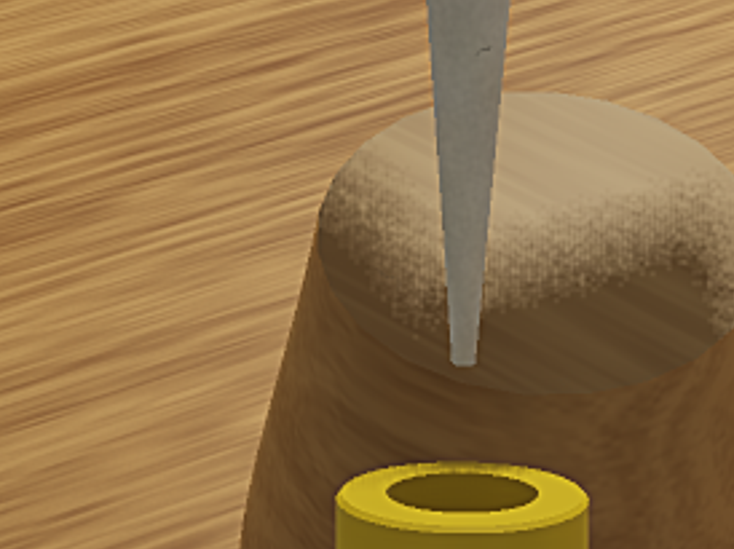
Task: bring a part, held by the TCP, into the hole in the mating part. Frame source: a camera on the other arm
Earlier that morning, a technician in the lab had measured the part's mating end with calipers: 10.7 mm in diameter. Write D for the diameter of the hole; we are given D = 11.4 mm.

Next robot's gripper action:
Shift the part 32.3 mm to the near side. Then slide it straight in.
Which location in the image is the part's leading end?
(463, 363)
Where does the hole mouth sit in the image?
(462, 492)
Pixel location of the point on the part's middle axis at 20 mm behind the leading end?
(466, 148)
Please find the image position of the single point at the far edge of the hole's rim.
(462, 472)
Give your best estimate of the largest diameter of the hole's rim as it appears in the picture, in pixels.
152
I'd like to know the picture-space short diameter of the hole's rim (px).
40
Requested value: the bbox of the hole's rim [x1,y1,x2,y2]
[386, 472, 538, 513]
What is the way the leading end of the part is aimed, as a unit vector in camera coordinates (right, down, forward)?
[-0.01, 0.99, 0.16]
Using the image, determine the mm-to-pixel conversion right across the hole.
13.4
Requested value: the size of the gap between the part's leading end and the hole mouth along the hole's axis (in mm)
3.5
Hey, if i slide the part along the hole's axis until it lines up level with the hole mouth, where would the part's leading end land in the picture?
(463, 400)
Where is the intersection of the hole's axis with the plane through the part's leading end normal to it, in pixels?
(462, 446)
